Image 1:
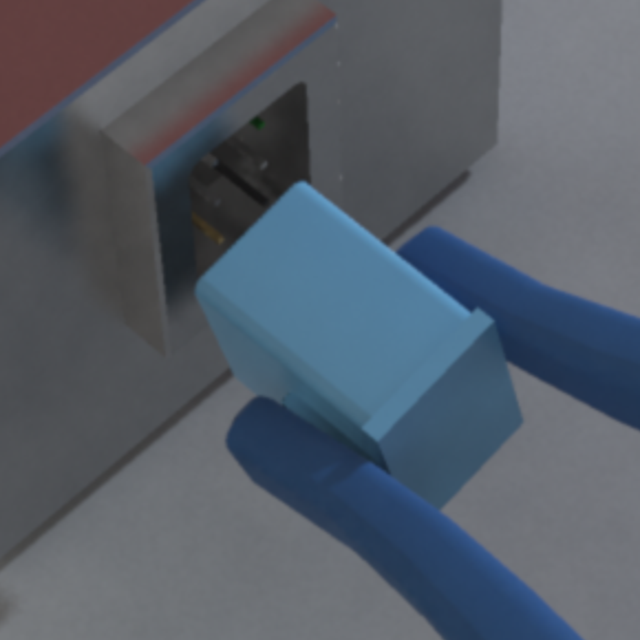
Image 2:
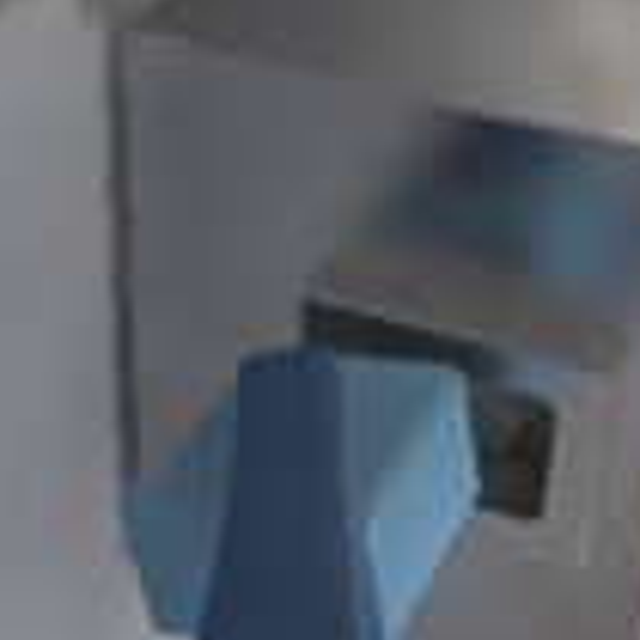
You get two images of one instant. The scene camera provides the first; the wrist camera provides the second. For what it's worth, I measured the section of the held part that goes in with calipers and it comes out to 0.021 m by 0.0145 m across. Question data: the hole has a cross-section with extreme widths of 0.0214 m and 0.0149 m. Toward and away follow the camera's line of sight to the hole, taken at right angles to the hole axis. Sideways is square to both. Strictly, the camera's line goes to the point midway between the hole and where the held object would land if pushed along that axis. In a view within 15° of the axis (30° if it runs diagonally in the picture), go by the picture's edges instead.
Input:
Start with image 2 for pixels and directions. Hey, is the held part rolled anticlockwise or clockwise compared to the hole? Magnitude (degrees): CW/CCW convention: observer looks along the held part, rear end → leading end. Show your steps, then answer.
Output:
Across its leading end, its midline runs from (262, 410) to (472, 432)
Matched to the hole, that would run from (260, 391) to (472, 452)
So it's rolled about 12° anticlockwise
Answer: anticlockwise, 12 degrees
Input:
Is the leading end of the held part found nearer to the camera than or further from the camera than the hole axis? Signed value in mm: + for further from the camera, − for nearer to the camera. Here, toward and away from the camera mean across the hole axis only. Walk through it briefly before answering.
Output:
Image 2: leading end at (364, 421), hole at (442, 435)
Image 1: leading end at (267, 280), hole at (252, 193)
Let g be the gap along the axis, d the offset away from image 2's camera, and s the offset to the right in image 2
s ≈ -6.7 mm
In image 2 it looks 2.6 mm out along the axis: 0.66 g + 0.75 d + 0.02 s = 2.6
In image 1 it looks 6.2 mm out along the axis: 0.89 g + 0.33 d - 0.3 s = 6.2
Solving: g = 5.0 mm, d = -0.7 mm
Answer: -0.7
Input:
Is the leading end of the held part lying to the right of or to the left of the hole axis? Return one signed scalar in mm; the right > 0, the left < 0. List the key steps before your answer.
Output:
Leading end at (364, 421), hole at (442, 435)
Gap along the axis ≈ 4.9 mm
Pushed straight in, it lands at (384, 392)
Its miss has a component of 71.9 px to the left
Scale that way ≈ 10.65 px/mm
Offset = 71.9 / 10.65 = 6.8 mm
Answer: -6.8
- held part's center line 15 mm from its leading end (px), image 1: (382, 374)
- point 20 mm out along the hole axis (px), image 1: (407, 316)
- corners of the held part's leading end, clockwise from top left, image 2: (248, 345), (462, 364), (481, 497), (276, 473)
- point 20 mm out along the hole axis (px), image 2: (360, 567)
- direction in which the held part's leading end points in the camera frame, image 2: [0.43, -0.45, 0.78]
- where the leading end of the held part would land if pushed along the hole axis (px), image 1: (230, 250)
